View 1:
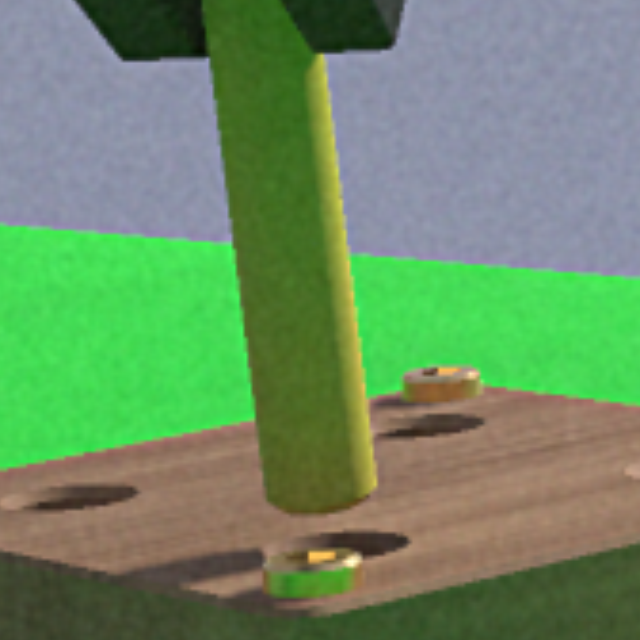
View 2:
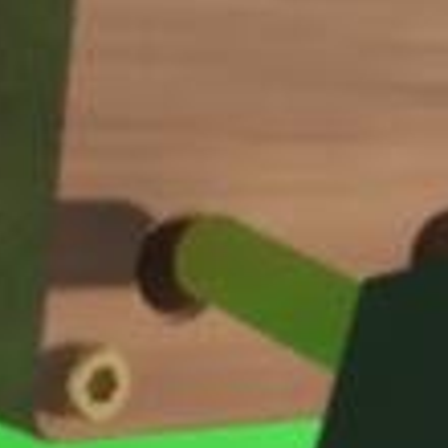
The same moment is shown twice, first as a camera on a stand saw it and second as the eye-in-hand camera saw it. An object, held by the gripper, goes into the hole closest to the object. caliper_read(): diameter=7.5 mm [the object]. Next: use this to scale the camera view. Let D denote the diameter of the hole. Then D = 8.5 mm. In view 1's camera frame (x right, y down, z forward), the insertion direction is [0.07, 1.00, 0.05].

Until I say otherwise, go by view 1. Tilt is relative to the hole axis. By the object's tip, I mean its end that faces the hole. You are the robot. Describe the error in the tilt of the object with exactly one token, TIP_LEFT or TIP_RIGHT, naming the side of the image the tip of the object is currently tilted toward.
TIP_RIGHT
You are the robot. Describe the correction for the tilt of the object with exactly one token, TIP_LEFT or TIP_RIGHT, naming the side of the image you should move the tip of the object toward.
TIP_LEFT
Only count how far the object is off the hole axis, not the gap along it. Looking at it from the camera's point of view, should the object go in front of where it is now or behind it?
front
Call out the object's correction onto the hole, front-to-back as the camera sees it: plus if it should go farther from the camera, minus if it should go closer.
-2 mm
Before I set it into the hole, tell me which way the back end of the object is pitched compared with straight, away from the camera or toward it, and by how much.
Toward the camera by 8°
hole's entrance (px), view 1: x=334, y=546
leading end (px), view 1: x=322, y=500
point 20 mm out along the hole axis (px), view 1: x=313, y=244
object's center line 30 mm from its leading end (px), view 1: x=267, y=60
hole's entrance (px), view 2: x=180, y=267
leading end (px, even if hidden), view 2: x=208, y=253
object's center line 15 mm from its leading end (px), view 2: x=305, y=305
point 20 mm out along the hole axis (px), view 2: x=336, y=317
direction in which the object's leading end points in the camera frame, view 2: [-0.60, -0.27, 0.75]
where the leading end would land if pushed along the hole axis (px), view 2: x=187, y=246
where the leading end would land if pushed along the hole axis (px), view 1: x=325, y=542
